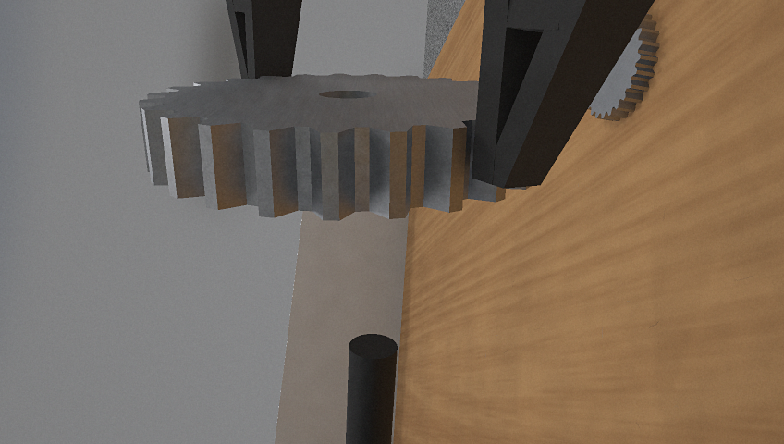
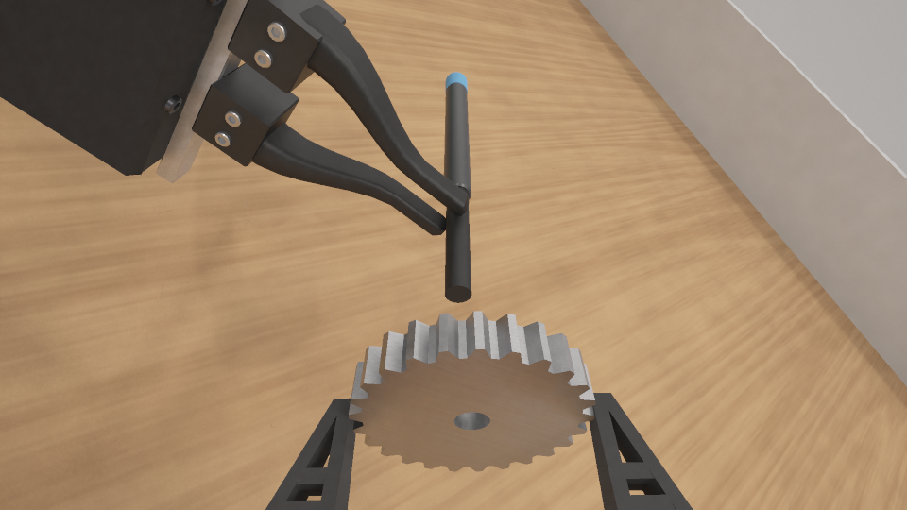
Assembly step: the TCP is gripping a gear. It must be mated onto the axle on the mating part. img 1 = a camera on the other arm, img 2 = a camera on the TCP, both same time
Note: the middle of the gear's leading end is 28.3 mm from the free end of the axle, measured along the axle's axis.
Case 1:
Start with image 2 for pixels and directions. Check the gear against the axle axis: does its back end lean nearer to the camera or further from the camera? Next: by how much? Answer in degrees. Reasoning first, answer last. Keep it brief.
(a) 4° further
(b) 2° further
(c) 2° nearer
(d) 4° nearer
If it were straight, the gear would be seen about 61° from end-on
It's seen about 59° from end-on
Its back end leans 61 - 59 = 2° nearer to the camera, so its leading end points further from the camera
=> c

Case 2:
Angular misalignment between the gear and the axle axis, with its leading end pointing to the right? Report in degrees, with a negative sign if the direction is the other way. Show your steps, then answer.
Leading end at (470, 385)
10 mm back along its center line: (472, 429)
If it were straight, that would be at (471, 430)
The difference has a component of 0.5 px to the right
At about 4.96 px/mm, that's 0.5 / 4.96 = 0.1 mm
Its back end leans asin(0.1 / 10) = 1° that way, so its leading end points to the left
=> -1

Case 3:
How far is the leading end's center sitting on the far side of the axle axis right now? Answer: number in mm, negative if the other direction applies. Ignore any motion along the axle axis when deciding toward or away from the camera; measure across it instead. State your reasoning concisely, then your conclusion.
Image 2: leading end at (470, 385), axle at (458, 294)
Image 1: leading end at (348, 157), axle at (373, 345)
Let g be the gap along the axis, d the offset away from image 2's camera, and s the offset to the right in image 2
s ≈ 2.5 mm
In image 2 it looks 19.6 mm out along the axis: 0.78 g + 0.63 d - 0.01 s = 19.6
In image 1 it looks -4.5 mm across the axis (right is positive): 0.81 d - 0.58 s = -4.5
Solving: g = 28.2 mm, d = -3.8 mm
=> -3.8

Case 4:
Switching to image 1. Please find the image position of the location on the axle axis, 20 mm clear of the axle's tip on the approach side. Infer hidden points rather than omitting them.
(379, 218)

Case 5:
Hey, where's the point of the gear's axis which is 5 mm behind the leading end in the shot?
(348, 119)

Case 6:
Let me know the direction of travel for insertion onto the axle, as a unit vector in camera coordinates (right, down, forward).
[-0.05, 0.95, 0.32]

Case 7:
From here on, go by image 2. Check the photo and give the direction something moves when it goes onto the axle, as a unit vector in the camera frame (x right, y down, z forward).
[0.00, -0.71, 0.71]

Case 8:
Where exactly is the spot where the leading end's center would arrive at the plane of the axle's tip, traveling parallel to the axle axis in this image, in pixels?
(467, 285)

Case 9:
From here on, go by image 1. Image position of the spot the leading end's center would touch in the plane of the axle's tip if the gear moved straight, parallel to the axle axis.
(342, 344)
